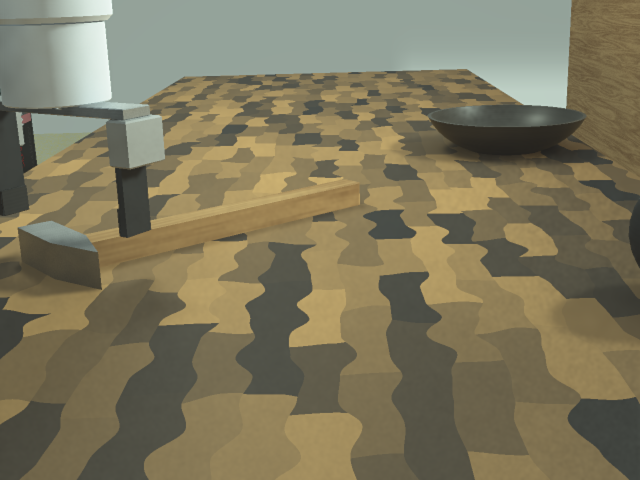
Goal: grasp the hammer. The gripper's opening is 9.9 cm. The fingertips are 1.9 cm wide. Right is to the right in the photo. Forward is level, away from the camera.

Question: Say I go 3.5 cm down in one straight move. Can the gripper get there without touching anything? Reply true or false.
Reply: false
